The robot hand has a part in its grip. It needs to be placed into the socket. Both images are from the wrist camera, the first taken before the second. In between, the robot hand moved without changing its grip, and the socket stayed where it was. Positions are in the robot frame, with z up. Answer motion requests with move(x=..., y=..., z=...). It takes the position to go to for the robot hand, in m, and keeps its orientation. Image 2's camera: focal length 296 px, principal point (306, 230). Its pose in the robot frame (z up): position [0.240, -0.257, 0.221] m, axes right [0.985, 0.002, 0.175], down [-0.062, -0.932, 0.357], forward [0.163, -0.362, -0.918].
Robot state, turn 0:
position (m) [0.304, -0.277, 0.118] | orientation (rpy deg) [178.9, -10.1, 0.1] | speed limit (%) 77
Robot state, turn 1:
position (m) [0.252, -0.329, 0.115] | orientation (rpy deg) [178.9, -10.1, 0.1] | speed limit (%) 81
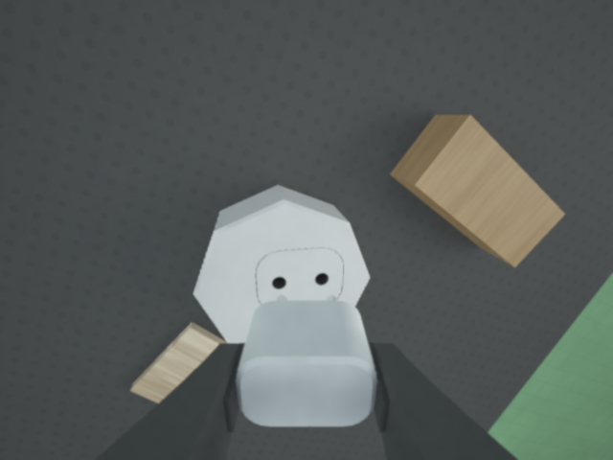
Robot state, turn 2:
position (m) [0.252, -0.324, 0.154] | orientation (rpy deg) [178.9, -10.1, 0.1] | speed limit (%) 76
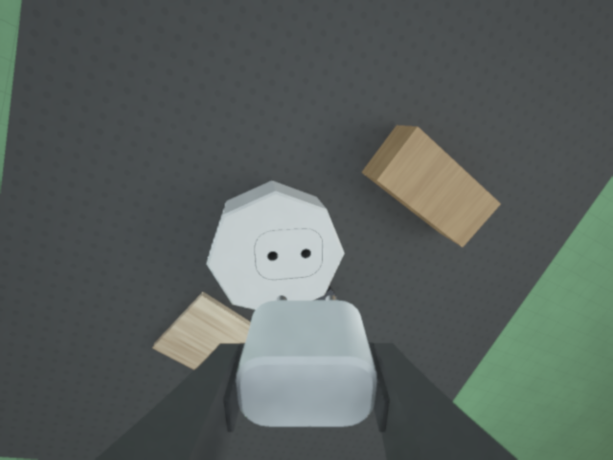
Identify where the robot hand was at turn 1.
[0.252, -0.329, 0.115]
